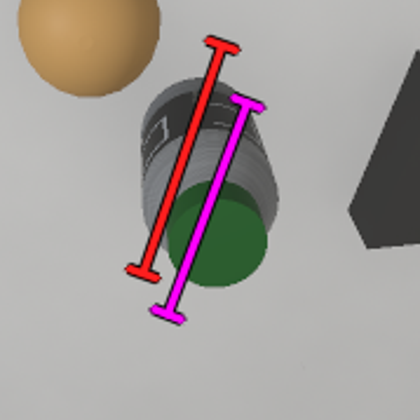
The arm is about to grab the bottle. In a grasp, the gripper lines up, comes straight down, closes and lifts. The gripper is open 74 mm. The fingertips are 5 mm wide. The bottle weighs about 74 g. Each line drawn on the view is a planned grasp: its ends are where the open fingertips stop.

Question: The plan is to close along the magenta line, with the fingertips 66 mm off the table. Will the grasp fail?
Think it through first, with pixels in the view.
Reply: Open fingertips: (167, 314) and (247, 103)
Way in: clear.
The fingers overlap it by 23 mm from their tips.
Width at the pads: 36 mm
Once gripped, the pads press on it about 30° from head-on.
Weight: about 74 g
Center of mass: (205, 175), 1 mm horizontally from the middle of where it's gripped
The pads can hold that.
Answer: No
